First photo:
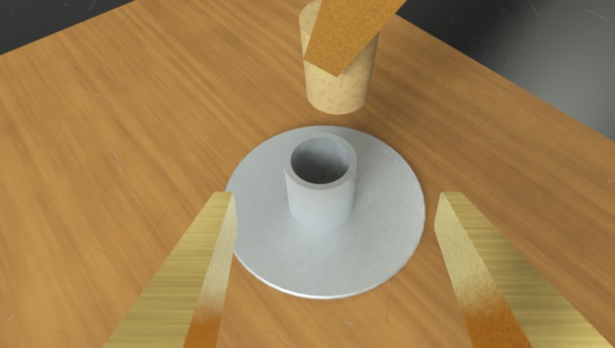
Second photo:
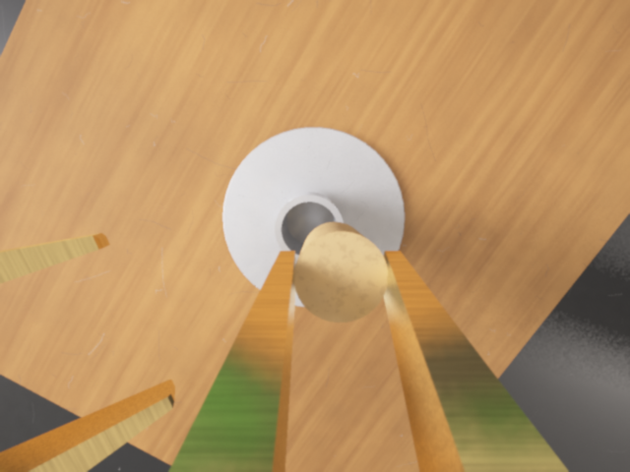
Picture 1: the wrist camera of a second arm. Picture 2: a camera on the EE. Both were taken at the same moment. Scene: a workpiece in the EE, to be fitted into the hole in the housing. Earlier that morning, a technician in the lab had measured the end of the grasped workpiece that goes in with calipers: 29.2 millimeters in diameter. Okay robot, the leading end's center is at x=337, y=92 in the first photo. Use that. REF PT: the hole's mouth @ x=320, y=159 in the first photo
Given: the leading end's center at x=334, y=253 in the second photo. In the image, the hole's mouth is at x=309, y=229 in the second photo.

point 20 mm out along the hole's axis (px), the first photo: x=319, y=133
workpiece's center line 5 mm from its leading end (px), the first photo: x=337, y=83
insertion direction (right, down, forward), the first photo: [0.03, 0.59, 0.80]
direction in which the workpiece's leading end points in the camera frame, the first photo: [0.03, 0.59, 0.80]
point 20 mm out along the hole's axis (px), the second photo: x=308, y=236
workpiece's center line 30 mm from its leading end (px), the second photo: x=339, y=272
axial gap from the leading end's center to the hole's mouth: 37 mm
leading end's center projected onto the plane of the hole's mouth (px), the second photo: x=330, y=238
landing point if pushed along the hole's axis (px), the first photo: x=335, y=145
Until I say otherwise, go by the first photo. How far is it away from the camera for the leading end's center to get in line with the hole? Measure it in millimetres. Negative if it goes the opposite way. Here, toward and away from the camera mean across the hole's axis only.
-10
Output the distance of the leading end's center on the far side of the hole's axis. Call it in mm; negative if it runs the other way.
10
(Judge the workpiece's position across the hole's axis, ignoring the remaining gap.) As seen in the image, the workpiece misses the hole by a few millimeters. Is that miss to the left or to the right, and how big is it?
To the right, 8 mm
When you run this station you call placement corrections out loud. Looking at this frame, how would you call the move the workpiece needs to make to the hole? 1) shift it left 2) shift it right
1
